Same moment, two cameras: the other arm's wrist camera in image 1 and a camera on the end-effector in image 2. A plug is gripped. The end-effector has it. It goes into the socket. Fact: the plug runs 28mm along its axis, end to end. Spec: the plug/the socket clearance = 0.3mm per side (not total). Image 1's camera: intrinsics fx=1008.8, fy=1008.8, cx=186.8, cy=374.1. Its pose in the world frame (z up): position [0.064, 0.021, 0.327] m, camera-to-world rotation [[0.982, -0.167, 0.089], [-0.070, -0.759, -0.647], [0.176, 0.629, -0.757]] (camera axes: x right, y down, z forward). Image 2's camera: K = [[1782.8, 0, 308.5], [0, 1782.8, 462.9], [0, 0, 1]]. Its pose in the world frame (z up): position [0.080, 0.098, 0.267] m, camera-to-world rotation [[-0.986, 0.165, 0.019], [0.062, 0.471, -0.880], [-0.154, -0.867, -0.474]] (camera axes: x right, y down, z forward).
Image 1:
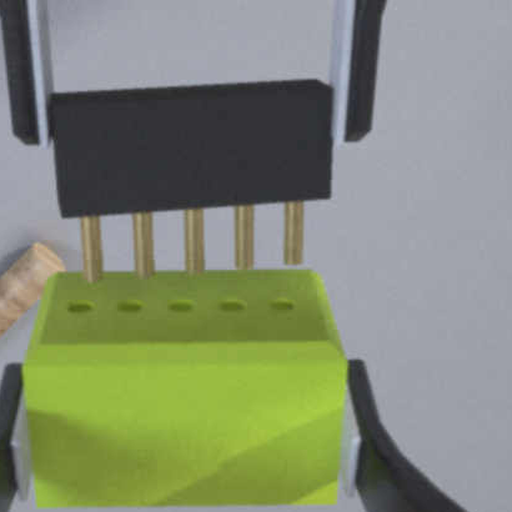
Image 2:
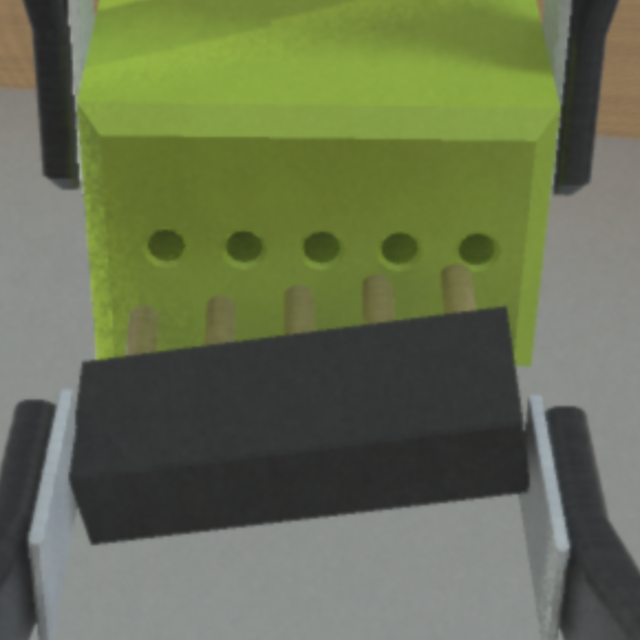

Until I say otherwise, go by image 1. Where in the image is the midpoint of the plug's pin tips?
[195, 270]
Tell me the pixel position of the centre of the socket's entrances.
[180, 305]
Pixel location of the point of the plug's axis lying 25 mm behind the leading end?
[191, 109]
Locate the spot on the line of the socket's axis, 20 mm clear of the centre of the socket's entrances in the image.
[179, 183]
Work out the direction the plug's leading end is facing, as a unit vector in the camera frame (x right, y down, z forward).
[0.02, 0.90, 0.43]
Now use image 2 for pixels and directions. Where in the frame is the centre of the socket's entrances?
[321, 250]
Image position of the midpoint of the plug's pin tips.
[298, 297]
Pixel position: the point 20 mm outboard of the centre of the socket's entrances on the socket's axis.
[322, 364]
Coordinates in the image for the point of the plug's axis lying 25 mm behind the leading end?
[300, 465]
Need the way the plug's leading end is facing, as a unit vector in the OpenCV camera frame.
[-0.01, -0.68, 0.73]
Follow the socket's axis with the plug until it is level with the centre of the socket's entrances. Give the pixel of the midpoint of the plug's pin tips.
[299, 271]
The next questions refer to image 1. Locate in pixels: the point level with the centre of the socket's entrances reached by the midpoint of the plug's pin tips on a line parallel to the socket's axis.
[195, 298]
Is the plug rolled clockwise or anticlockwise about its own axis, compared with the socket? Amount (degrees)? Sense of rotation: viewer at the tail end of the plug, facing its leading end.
anticlockwise, 10°
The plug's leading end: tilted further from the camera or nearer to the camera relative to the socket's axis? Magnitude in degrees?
nearer, 4°
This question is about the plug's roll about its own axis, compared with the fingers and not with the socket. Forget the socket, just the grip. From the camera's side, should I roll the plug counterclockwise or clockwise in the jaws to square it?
clockwise
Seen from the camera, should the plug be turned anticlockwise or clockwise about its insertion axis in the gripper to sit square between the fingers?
Clockwise
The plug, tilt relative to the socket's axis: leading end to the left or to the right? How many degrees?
right, 1°
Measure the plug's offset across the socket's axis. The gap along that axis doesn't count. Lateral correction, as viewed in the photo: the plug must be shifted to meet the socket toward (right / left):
Left
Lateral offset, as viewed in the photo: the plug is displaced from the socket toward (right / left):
Right
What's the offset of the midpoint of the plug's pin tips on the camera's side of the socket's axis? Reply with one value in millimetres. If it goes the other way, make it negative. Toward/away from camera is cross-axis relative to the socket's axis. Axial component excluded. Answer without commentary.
-3
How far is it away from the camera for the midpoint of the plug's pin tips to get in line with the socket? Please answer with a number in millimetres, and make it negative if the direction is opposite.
-3
